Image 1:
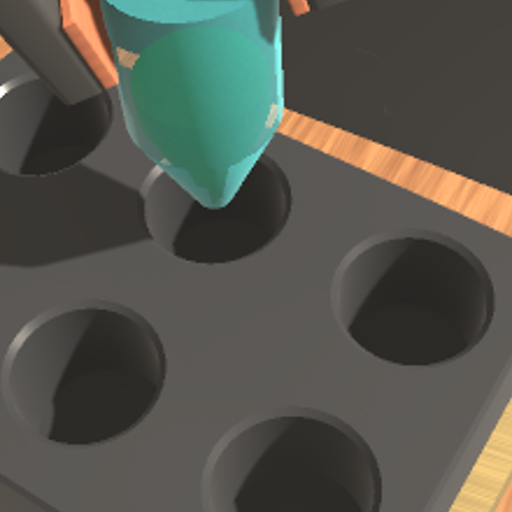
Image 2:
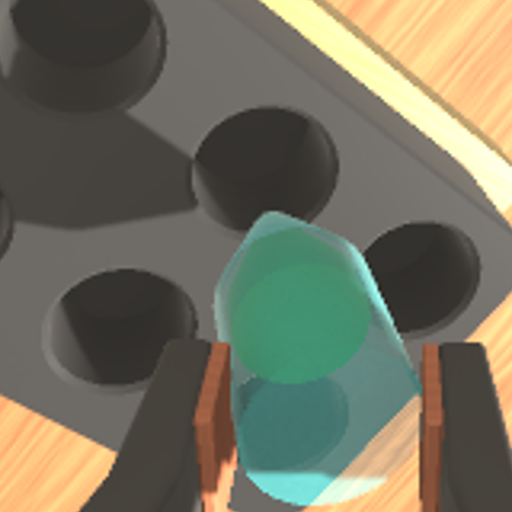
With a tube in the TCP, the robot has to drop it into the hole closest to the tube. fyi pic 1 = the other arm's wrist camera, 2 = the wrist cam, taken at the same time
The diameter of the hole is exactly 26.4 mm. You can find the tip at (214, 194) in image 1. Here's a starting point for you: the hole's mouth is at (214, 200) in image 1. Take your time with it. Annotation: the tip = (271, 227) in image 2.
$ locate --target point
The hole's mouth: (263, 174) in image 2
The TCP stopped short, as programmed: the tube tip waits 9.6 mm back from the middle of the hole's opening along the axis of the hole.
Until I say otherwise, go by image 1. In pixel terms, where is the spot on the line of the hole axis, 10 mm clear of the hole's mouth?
(209, 167)
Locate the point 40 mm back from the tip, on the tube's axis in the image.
(193, 30)
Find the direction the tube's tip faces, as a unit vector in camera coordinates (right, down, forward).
[0.03, 0.53, 0.84]
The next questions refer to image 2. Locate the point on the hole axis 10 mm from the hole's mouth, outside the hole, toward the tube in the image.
(271, 199)
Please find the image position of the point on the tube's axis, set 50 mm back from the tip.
(328, 410)
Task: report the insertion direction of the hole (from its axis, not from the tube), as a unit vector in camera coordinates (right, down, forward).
[-0.27, -0.35, 0.90]
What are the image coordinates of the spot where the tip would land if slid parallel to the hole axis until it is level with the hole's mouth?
(264, 202)
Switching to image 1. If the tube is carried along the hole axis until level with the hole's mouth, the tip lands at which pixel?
(219, 225)
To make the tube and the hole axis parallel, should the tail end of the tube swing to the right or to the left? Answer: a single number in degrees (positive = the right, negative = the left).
0
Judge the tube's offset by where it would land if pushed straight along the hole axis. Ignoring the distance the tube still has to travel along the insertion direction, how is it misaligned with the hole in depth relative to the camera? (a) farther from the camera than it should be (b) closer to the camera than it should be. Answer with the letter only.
b
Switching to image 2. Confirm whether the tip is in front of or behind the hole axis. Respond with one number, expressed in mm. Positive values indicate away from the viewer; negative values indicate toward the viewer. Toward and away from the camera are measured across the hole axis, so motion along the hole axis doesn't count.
+5.6
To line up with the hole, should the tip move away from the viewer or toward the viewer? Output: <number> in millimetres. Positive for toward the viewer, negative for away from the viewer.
+5.6
